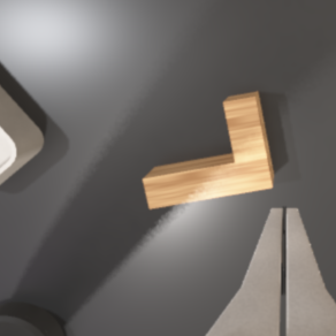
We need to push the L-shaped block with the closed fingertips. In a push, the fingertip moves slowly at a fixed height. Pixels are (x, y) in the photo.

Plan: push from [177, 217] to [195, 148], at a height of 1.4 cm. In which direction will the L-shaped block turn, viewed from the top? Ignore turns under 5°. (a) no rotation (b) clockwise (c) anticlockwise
b

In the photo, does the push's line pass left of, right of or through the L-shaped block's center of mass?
Left of it

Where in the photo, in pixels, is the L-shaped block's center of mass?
[222, 160]
